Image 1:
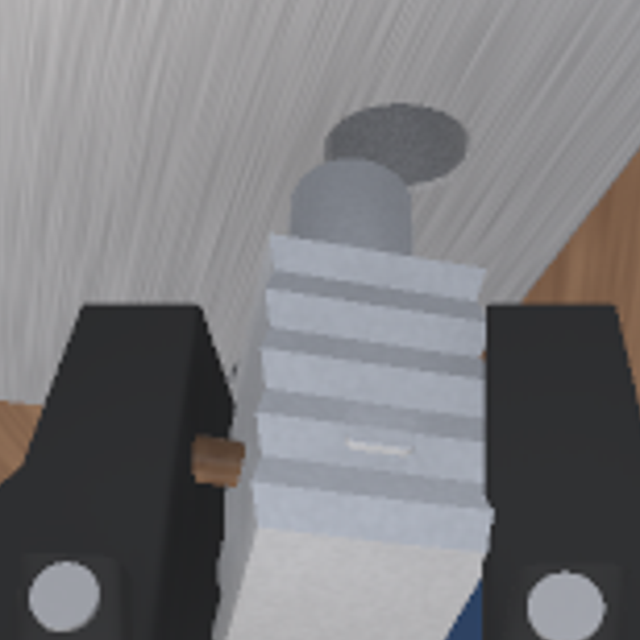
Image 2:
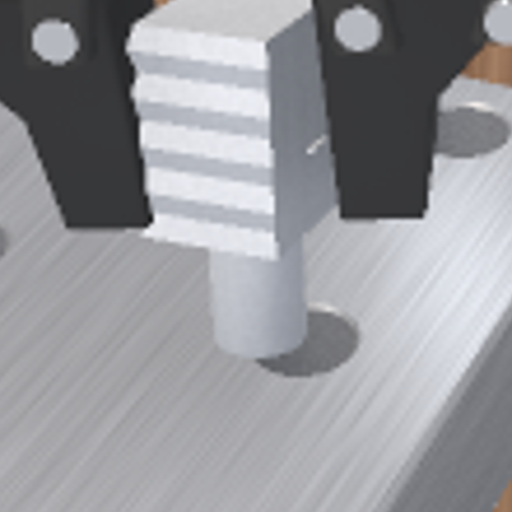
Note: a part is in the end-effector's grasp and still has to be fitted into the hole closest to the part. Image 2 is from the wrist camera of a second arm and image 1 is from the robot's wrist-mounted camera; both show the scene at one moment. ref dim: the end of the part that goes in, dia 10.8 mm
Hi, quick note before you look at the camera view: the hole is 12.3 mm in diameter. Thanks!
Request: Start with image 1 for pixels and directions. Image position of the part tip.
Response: (351, 201)
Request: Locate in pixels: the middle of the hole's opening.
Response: (399, 151)
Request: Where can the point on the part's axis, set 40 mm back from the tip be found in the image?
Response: (346, 601)
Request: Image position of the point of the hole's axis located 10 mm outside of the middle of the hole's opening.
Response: (400, 246)
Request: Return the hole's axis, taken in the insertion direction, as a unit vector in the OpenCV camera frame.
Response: [-0.05, -0.87, 0.49]
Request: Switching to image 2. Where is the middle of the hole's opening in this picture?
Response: (304, 339)
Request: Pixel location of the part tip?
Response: (261, 336)
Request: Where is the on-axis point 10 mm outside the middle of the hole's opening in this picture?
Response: (297, 274)
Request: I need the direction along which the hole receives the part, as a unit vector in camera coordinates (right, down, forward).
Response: [0.00, 0.79, 0.62]
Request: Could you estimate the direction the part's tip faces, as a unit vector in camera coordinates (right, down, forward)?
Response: [-0.02, 0.90, 0.44]
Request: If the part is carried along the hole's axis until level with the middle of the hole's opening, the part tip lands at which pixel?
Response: (263, 356)
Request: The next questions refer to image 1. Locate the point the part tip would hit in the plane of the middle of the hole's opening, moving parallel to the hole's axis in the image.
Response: (351, 173)
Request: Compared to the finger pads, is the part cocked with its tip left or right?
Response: left
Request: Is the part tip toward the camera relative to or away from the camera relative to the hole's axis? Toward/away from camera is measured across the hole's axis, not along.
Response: away
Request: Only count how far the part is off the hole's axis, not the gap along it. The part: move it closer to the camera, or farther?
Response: Closer
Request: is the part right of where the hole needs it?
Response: no
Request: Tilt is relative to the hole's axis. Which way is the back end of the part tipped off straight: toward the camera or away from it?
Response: The back end is tipped toward the camera.
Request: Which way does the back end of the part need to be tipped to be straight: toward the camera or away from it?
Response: The back end needs to be tipped away from the camera.
